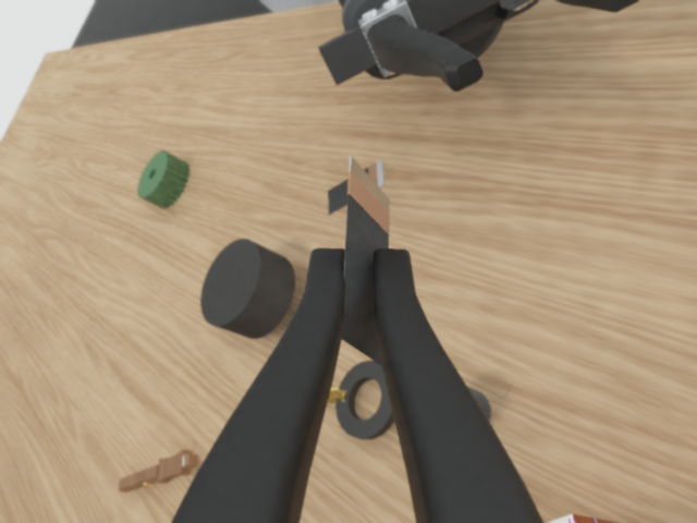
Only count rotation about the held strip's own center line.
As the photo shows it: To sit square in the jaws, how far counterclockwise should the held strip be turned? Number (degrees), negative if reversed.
-30
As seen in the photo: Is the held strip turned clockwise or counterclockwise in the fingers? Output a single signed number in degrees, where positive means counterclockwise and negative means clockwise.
30
